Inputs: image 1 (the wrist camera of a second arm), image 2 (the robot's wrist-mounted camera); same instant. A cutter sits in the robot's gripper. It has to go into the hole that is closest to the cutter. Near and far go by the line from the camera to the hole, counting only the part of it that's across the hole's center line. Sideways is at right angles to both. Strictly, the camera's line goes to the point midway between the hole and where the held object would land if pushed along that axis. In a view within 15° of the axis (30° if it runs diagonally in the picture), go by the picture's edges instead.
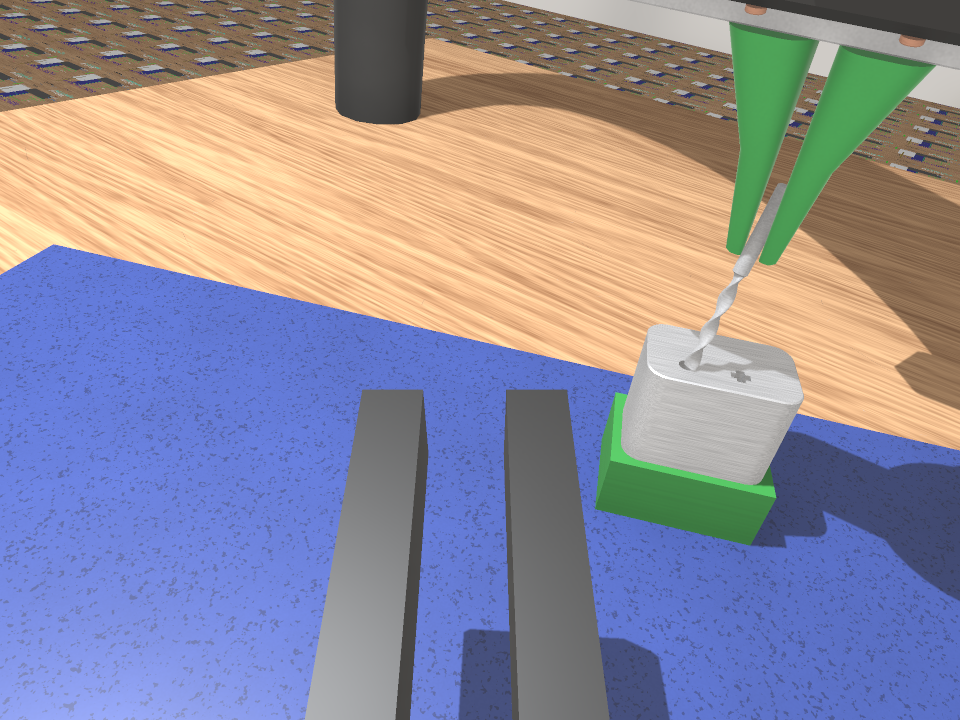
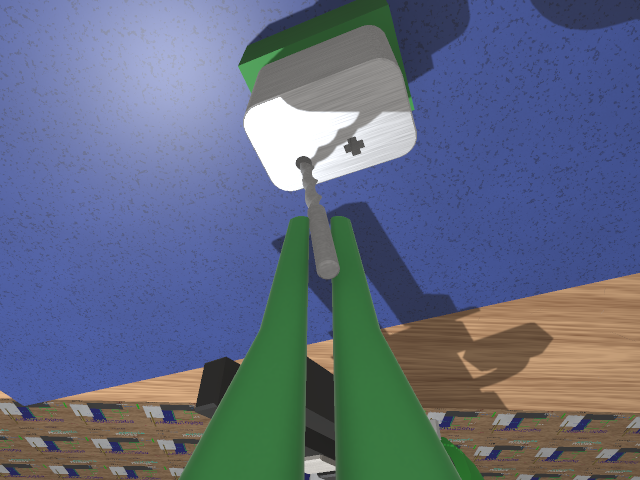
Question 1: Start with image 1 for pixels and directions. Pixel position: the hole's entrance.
x=687, y=365
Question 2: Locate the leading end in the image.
x=689, y=366
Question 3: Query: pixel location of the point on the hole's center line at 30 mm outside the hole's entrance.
x=715, y=289
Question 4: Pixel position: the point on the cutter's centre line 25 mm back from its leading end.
x=723, y=303
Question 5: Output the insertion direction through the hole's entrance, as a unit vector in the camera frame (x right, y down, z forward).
[-0.11, 0.80, 0.60]
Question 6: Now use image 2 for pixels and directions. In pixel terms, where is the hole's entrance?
x=303, y=163
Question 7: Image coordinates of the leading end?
x=306, y=166
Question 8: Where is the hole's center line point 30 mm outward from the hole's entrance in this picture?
x=300, y=215
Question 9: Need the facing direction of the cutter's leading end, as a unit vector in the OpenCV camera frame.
[-0.10, -0.49, 0.87]
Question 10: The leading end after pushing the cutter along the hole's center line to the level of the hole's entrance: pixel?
x=306, y=165
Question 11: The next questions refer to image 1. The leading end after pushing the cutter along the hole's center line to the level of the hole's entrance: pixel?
x=689, y=367
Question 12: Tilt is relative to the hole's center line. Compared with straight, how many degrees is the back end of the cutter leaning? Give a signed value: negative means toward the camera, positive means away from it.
+9°
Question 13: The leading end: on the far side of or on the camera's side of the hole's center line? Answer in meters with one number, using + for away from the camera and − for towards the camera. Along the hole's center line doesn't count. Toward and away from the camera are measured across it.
-0.0010
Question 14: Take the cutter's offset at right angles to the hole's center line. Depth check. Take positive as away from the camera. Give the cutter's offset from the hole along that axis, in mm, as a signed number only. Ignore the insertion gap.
-1.0
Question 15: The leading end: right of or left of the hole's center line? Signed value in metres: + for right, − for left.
0.0009
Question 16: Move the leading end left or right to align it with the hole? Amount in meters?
0.0009 m left
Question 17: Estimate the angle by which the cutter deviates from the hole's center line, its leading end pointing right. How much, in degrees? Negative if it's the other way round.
-7
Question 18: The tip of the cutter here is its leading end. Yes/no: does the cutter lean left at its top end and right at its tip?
no
